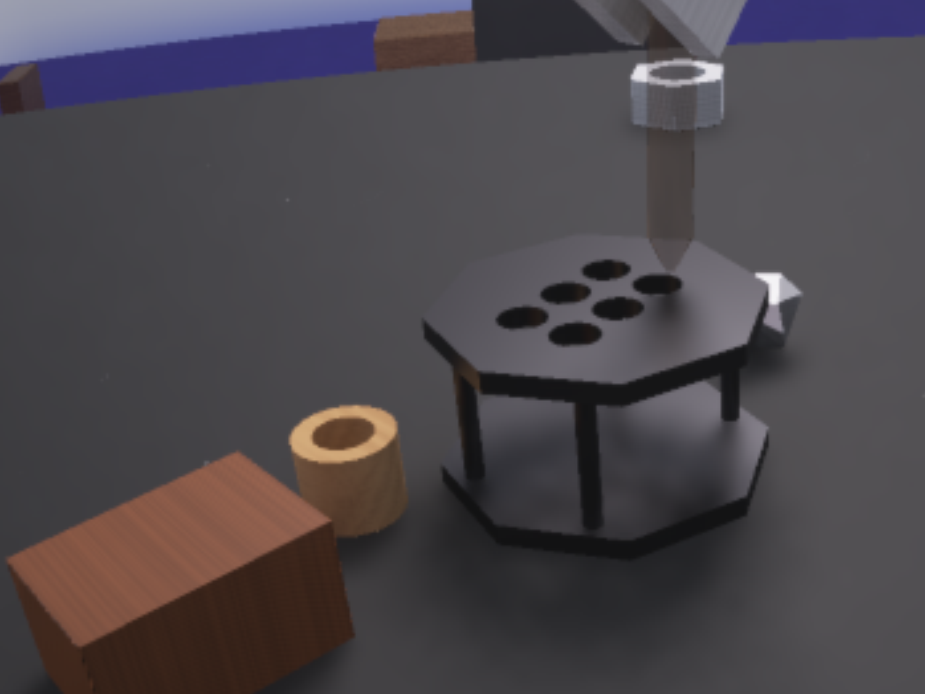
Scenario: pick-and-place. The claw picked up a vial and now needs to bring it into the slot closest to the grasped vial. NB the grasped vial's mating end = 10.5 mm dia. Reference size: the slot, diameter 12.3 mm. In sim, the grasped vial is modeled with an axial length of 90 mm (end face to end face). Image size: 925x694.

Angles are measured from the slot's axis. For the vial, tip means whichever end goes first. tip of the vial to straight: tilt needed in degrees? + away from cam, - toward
-11°
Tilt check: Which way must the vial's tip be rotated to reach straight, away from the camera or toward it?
The tip must be rotated 11° toward the camera.
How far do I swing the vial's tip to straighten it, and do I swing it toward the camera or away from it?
11°, toward the camera
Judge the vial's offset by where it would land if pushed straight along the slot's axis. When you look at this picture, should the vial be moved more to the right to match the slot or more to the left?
left
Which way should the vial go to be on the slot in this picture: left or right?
left
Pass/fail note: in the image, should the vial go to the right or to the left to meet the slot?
To the left
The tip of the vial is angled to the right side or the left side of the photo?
It is angled to the left side.
